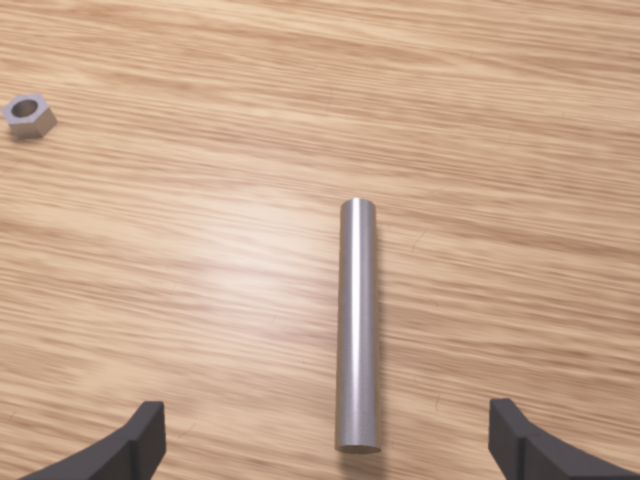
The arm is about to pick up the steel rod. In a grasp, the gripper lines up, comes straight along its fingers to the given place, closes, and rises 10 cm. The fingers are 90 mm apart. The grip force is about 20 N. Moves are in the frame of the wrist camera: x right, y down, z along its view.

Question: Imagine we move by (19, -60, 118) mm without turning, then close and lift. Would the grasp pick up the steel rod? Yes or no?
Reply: No

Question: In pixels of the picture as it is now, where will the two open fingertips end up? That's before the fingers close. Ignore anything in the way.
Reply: (273, 224) and (450, 222)
